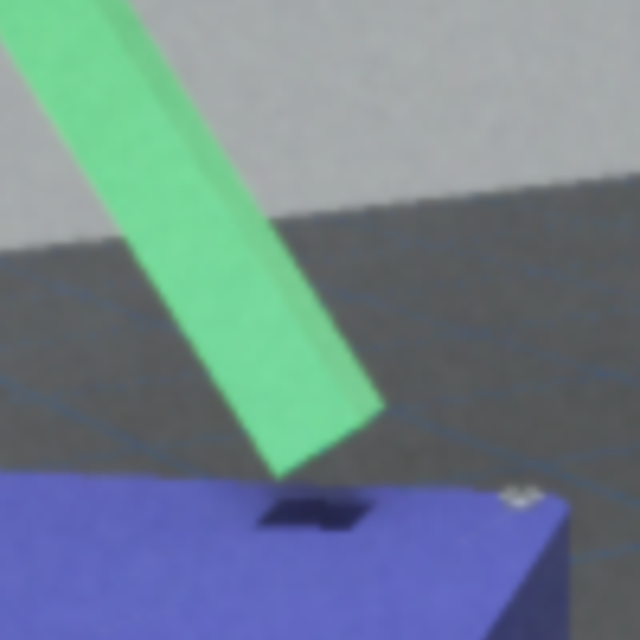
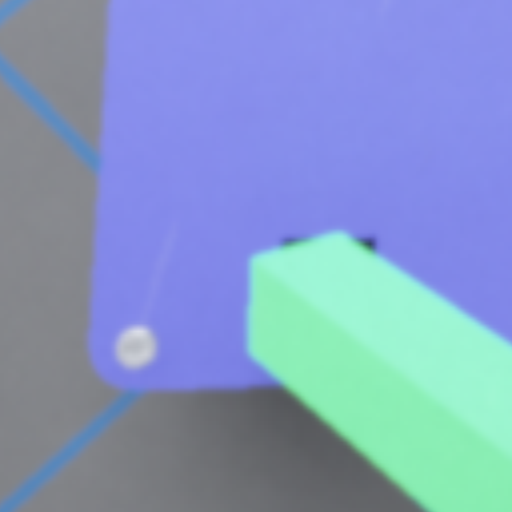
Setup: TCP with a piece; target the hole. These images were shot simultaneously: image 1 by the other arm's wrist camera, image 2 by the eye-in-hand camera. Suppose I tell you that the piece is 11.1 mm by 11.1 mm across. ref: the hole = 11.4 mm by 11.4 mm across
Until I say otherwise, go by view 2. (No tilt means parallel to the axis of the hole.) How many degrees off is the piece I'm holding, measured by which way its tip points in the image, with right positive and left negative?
-32°
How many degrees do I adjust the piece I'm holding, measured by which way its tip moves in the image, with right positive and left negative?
32°
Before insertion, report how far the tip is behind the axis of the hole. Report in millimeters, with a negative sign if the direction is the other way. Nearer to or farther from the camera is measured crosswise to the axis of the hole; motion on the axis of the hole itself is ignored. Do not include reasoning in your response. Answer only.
-2.1
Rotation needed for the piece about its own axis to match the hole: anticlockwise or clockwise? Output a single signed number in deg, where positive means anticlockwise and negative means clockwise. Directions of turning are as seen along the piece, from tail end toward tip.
-3
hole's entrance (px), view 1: [315, 514]
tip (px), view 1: [333, 444]
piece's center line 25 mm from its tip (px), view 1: [210, 250]
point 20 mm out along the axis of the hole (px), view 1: [309, 338]
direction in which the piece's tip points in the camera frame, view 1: [0.53, 0.84, 0.02]
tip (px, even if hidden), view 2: [294, 290]
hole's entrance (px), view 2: [326, 283]
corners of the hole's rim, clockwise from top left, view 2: [281, 238], [376, 237], [371, 328], [276, 331]
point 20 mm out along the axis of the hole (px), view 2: [310, 353]
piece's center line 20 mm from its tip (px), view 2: [379, 355]
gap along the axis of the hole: 8.9 mm
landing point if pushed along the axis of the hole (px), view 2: [302, 262]
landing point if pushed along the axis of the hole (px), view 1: [335, 522]
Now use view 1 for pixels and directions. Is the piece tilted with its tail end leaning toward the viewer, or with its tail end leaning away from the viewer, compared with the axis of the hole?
away
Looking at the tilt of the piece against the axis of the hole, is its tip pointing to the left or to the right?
right
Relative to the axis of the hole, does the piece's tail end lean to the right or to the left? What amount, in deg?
30° left
